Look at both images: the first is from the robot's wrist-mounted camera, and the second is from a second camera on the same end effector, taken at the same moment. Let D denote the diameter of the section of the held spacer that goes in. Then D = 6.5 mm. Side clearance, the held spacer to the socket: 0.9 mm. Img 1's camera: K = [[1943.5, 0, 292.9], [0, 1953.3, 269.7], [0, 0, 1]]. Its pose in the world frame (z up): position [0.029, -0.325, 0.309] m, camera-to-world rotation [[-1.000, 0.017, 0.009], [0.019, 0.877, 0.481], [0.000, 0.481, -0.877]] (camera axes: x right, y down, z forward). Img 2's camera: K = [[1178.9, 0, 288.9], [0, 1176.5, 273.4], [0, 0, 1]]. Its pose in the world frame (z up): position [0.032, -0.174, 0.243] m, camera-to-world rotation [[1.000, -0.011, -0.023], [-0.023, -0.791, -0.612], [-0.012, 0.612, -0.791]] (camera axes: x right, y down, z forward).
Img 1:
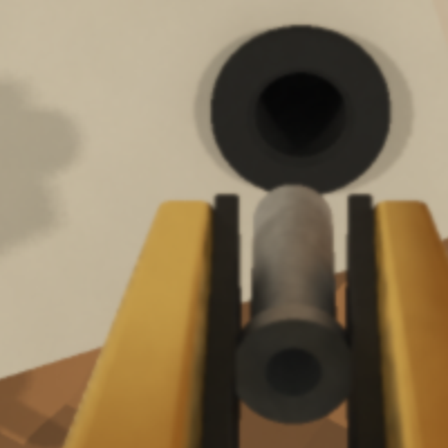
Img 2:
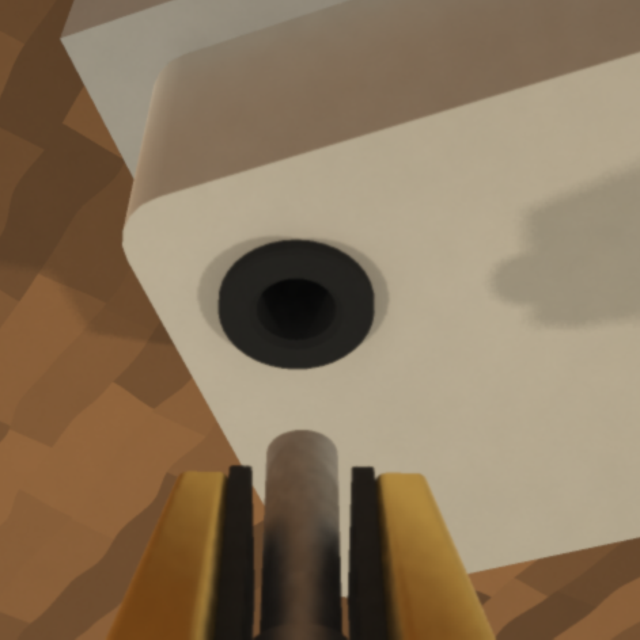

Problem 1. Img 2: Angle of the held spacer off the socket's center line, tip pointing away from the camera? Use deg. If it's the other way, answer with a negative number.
0
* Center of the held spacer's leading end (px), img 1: (293, 221)
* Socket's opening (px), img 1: (300, 118)
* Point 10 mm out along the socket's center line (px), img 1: (301, 166)
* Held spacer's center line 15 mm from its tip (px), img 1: (293, 314)
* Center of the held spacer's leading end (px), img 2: (302, 455)
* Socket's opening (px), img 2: (296, 314)
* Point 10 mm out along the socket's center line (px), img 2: (295, 379)
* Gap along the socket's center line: 20 mm
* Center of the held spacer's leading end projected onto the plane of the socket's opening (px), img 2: (302, 314)
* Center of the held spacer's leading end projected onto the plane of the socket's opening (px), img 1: (293, 118)
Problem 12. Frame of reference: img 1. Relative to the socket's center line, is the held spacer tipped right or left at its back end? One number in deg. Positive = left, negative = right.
0
